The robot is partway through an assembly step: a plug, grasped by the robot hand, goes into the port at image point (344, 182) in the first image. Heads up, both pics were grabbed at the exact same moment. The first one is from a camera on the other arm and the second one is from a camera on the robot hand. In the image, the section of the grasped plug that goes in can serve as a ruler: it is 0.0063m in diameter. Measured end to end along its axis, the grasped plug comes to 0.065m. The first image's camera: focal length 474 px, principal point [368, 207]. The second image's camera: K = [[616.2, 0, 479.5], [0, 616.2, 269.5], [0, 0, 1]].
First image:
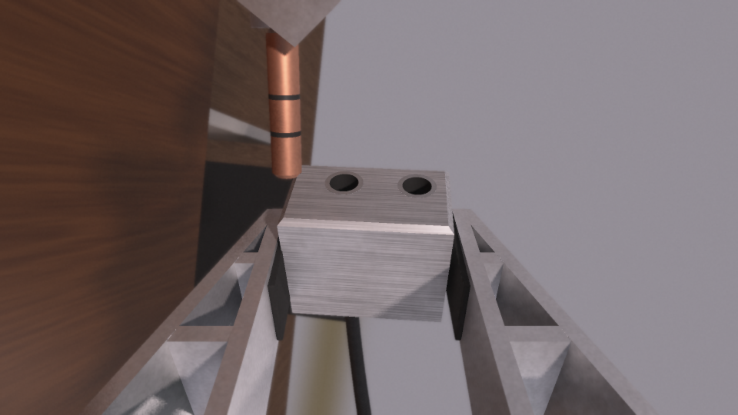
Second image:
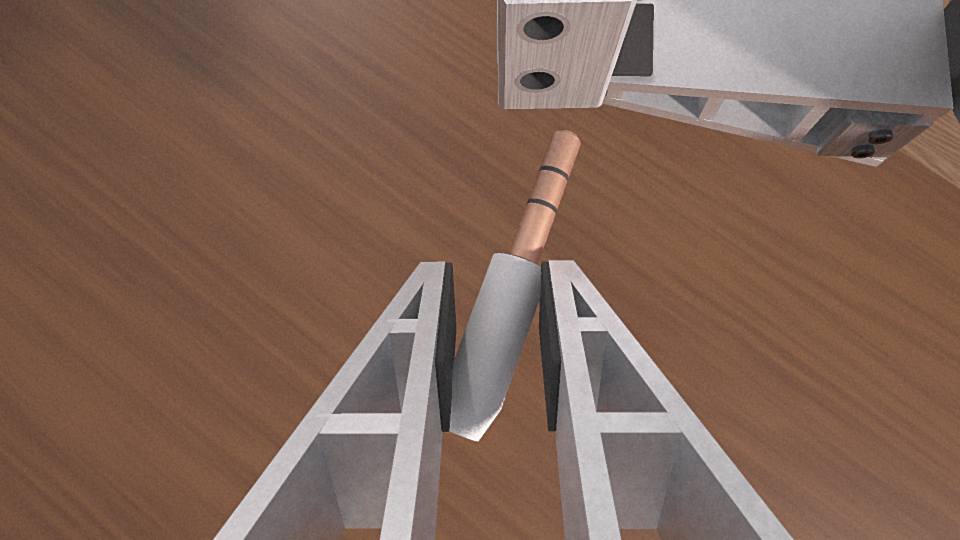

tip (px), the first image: [287, 176]
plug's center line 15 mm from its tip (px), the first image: [284, 105]
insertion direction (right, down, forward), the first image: [0.01, 0.76, 0.64]
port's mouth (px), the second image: [537, 80]
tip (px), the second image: [567, 135]
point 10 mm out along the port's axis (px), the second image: [538, 127]
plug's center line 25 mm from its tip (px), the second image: [528, 242]
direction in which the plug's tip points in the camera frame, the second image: [0.35, -0.92, 0.20]
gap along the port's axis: 6.4 mm
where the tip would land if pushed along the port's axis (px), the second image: [566, 107]
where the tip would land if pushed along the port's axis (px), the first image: [290, 199]

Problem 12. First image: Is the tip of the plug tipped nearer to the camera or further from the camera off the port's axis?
nearer

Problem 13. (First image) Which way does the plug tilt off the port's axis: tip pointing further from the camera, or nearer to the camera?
nearer

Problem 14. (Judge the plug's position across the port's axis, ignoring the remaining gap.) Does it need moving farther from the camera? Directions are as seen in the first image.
Yes.

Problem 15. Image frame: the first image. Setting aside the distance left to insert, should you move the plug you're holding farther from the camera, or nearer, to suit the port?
Farther

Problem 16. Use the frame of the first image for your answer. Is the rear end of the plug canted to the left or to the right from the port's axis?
right

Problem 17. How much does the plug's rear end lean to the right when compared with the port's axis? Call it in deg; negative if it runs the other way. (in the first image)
4
